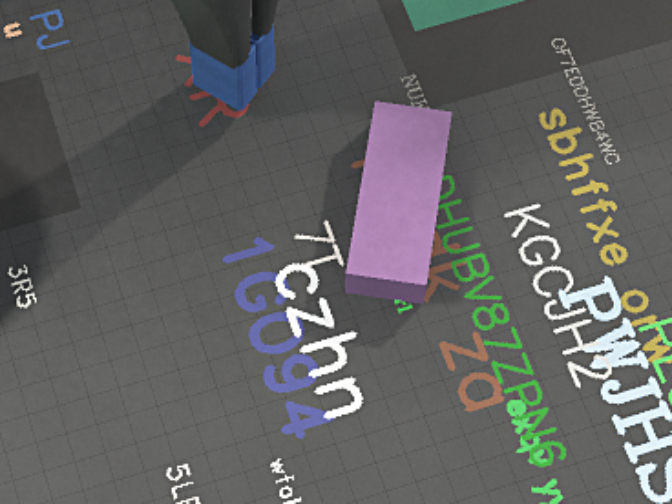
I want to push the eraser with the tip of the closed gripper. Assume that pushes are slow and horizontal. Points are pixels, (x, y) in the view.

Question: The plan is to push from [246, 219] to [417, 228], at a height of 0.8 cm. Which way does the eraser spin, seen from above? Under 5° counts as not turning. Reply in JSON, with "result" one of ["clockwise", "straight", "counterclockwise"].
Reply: {"result": "counterclockwise"}
